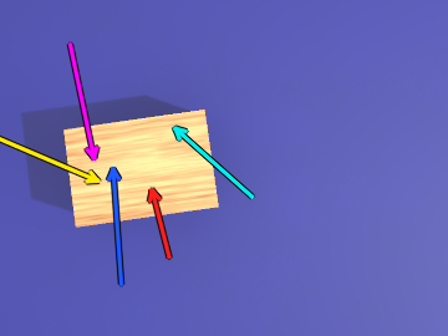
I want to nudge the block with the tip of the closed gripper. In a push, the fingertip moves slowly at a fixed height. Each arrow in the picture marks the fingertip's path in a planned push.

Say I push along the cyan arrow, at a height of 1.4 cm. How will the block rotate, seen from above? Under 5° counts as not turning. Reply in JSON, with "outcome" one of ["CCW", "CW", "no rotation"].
{"outcome": "CCW"}
